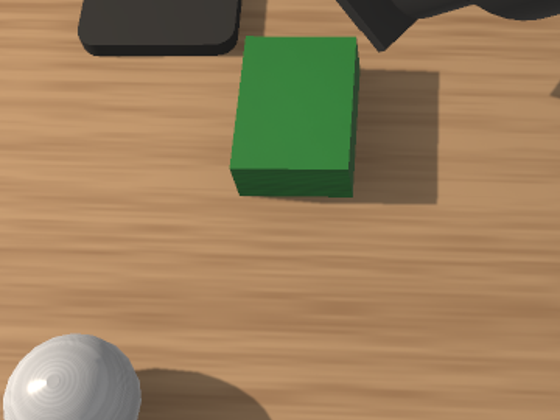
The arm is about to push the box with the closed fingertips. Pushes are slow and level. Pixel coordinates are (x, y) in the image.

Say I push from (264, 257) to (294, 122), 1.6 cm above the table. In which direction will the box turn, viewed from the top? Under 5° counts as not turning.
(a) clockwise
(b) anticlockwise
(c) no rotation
c
